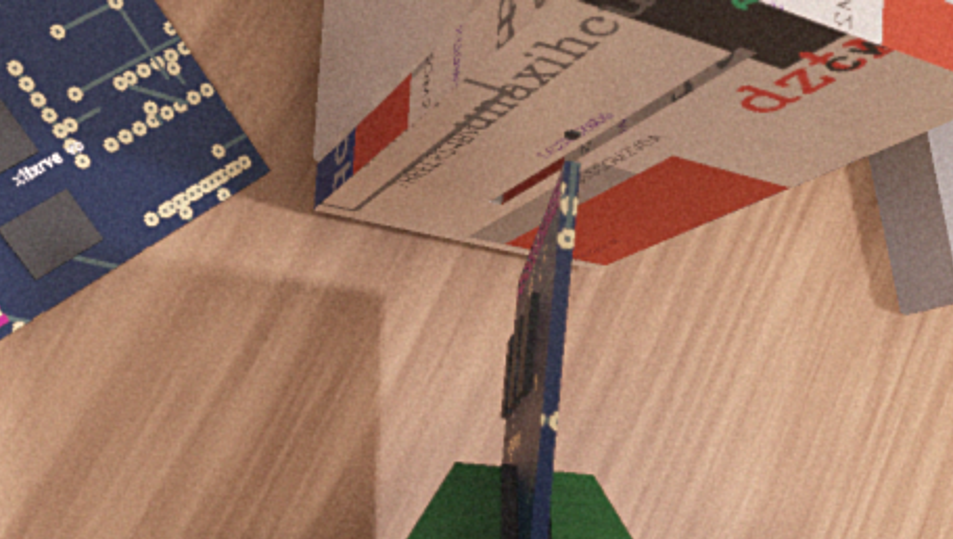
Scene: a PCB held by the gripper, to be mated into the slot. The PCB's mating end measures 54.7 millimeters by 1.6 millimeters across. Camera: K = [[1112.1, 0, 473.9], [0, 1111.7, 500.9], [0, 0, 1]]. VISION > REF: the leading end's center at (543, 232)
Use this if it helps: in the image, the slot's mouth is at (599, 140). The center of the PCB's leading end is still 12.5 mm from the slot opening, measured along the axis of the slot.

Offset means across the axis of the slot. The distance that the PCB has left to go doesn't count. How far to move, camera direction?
1.8 mm away from the camera.

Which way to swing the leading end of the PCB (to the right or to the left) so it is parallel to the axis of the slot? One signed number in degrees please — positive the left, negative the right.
2

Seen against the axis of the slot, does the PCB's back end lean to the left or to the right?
Left

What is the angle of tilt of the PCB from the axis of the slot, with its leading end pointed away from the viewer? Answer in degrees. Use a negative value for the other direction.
-3

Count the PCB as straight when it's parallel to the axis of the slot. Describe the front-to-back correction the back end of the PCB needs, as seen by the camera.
Leaning toward the camera

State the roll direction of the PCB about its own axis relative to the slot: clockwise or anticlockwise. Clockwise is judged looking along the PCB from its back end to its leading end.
Anticlockwise
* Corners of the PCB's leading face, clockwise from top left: (563, 162), (580, 163), (529, 280), (518, 278)
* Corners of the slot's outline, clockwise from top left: (489, 201), (738, 48), (755, 53), (502, 204)
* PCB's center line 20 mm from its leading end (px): (528, 396)
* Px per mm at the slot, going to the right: 8.1
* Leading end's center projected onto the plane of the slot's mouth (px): (548, 133)
